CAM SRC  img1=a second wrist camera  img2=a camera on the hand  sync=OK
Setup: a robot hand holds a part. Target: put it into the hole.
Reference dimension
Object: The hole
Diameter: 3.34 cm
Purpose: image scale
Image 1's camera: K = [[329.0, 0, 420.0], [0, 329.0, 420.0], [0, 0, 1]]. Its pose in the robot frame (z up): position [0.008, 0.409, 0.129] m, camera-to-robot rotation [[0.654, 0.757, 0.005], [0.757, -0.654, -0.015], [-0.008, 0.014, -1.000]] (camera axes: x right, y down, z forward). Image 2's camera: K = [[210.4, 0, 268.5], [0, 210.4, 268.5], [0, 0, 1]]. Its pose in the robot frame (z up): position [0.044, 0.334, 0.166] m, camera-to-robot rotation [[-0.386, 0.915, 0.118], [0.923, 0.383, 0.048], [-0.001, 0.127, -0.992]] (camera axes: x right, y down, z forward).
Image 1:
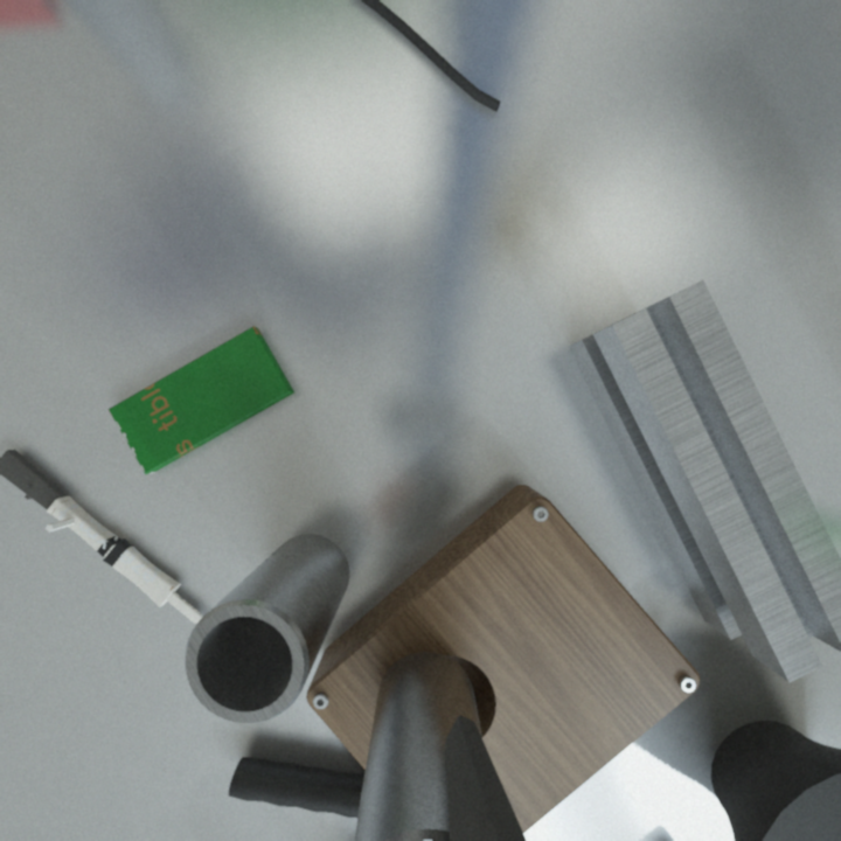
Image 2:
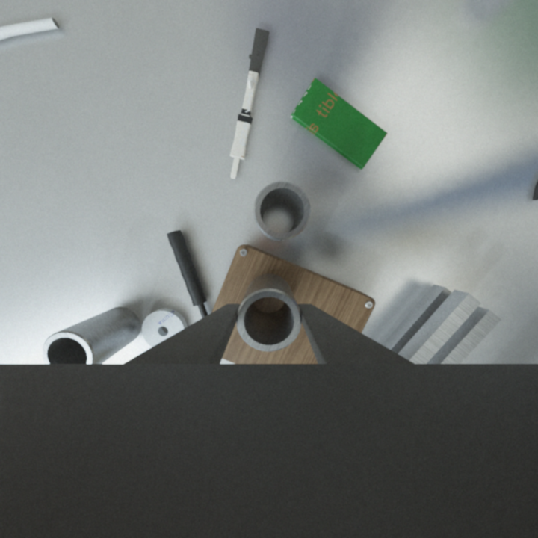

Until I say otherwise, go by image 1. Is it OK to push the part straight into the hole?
No. Shift the part 6.9 mm right and 4.0 mm away from the camera. Then push it straight in.
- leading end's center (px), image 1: (425, 699)
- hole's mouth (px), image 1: (446, 704)
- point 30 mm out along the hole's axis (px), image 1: (455, 811)
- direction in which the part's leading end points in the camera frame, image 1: [0.00, -0.01, 1.00]
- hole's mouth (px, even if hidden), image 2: (268, 306)
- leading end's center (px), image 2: (268, 296)
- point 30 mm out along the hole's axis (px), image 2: (268, 321)
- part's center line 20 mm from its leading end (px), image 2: (268, 304)
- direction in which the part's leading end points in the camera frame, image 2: [0.00, -0.13, 0.99]
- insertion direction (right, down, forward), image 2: [0.00, -0.13, 0.99]
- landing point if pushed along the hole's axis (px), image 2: (269, 295)
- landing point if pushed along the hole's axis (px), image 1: (425, 693)
